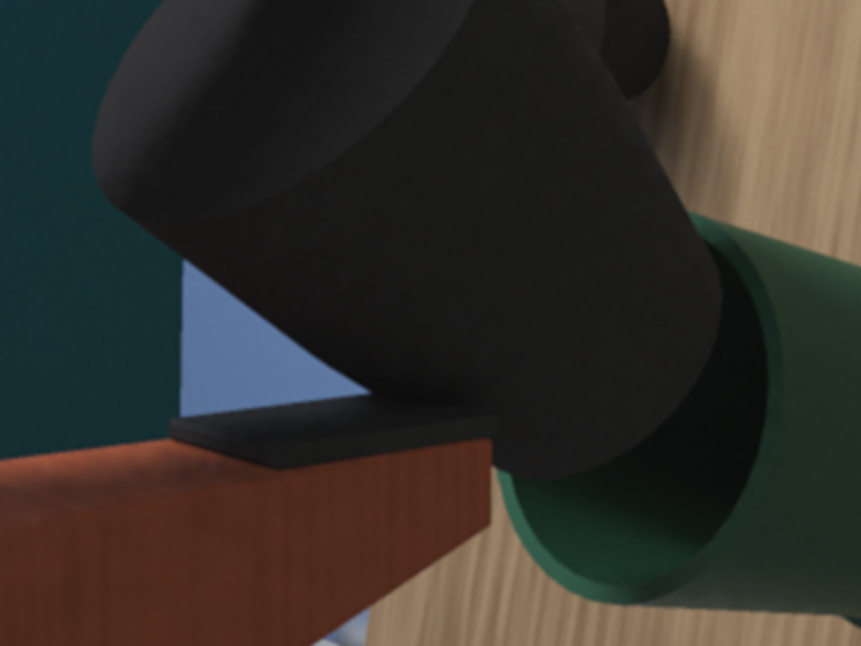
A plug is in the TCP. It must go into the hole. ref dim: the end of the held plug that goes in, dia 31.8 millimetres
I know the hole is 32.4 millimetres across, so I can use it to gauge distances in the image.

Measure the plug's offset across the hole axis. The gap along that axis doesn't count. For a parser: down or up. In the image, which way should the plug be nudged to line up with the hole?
down

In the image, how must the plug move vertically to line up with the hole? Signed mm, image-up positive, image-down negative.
-4 mm

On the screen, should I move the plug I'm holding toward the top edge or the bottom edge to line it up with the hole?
bottom

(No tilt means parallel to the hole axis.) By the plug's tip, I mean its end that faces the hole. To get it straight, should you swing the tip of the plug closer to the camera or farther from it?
closer

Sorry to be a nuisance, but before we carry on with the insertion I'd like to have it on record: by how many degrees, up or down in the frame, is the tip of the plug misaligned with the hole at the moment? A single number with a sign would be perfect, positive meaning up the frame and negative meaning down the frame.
-24°
